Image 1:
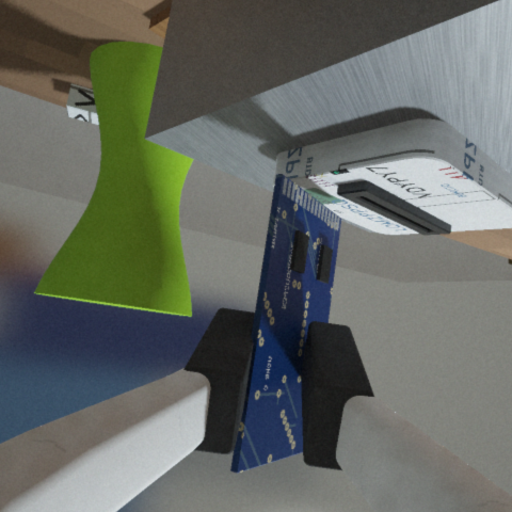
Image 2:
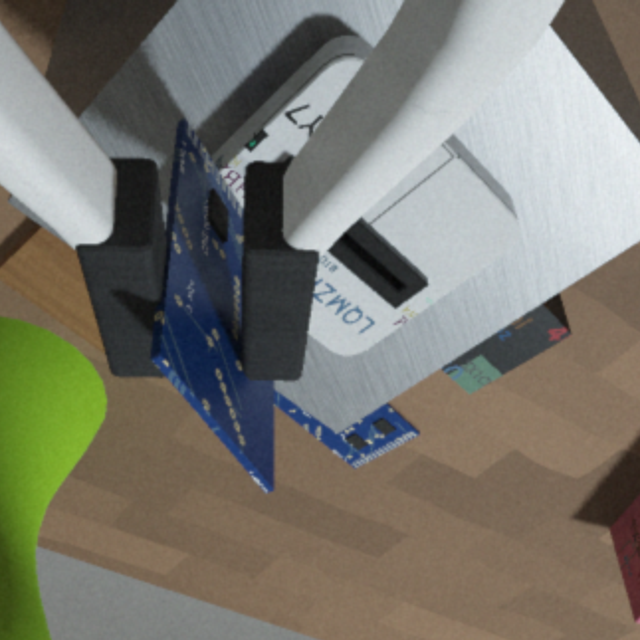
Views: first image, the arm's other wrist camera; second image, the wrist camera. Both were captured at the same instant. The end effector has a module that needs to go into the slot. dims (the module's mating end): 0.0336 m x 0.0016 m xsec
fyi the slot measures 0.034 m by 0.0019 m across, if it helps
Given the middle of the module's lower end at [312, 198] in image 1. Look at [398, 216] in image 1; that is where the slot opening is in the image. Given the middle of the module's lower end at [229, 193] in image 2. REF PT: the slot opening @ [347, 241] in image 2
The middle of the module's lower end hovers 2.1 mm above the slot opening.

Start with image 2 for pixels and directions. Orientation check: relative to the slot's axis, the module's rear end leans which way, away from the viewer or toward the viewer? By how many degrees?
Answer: 0°
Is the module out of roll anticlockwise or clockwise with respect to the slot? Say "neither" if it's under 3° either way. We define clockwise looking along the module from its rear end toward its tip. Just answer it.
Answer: clockwise
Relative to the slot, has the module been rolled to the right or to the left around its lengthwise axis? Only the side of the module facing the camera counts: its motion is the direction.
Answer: right
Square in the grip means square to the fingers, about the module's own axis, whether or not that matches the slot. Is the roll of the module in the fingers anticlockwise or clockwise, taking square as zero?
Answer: anticlockwise
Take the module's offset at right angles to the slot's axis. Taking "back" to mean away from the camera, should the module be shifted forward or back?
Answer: back
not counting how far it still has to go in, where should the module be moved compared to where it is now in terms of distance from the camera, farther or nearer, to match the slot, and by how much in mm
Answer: farther, 13.5 mm
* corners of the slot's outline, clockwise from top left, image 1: [356, 197], [362, 196], [433, 231], [427, 232]
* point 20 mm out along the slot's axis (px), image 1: [390, 290]
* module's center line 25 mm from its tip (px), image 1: [298, 301]
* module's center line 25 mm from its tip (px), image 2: [224, 278]
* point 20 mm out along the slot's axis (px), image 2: [353, 308]
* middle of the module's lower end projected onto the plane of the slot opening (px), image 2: [229, 186]
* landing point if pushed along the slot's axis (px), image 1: [314, 190]
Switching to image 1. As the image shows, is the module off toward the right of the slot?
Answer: No
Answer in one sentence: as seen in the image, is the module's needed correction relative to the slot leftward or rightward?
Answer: Its needed correction is rightward.
